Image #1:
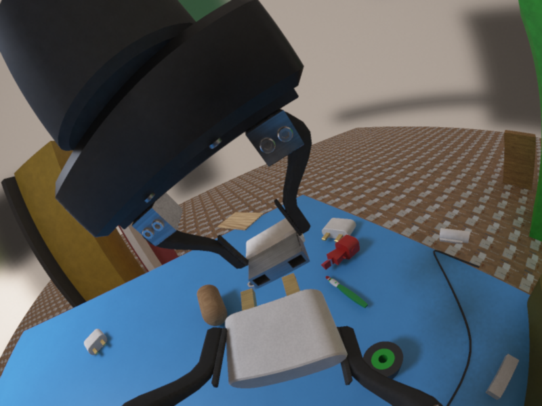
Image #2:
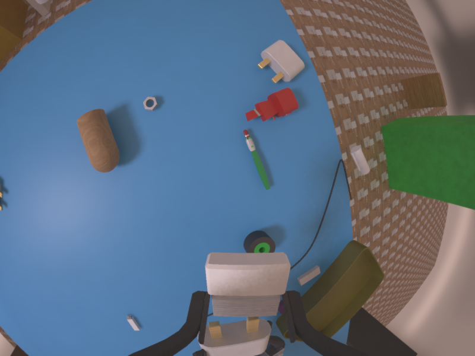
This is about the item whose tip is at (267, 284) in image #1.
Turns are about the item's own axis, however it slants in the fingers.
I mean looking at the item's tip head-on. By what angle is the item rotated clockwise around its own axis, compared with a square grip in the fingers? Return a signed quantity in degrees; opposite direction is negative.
+21
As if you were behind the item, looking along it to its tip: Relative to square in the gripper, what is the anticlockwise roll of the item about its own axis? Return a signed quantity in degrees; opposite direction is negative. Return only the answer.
+21
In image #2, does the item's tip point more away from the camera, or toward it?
Toward
